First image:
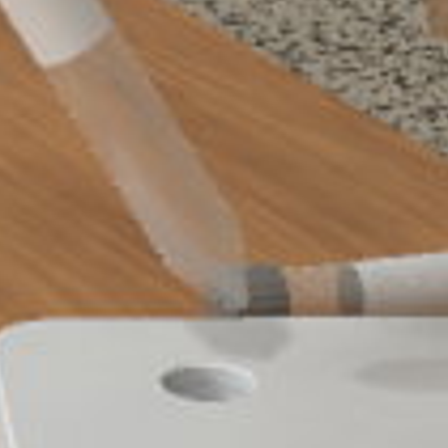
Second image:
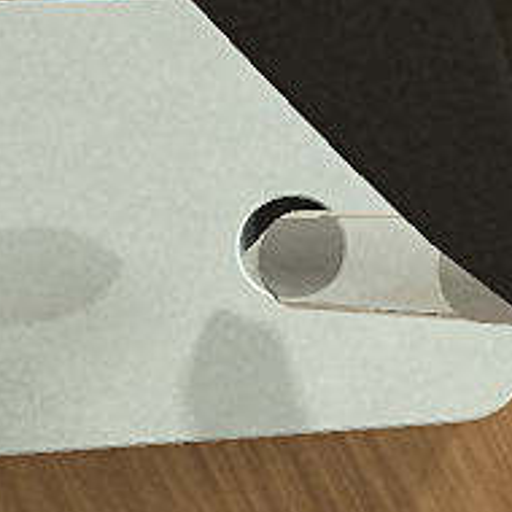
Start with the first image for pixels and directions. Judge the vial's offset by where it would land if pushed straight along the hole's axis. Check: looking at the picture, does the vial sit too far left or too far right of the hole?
Too far right

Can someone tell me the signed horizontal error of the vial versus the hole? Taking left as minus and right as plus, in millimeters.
+3.6 mm

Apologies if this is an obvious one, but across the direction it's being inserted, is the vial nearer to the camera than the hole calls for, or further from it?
further

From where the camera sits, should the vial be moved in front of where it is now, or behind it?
in front

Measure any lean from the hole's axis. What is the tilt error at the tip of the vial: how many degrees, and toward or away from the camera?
6.1° away from the camera

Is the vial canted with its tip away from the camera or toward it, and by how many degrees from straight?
Tip away from the camera, 6.1°

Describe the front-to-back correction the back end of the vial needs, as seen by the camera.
Leaning away from the camera

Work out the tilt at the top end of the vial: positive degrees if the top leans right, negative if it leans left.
-32.2°
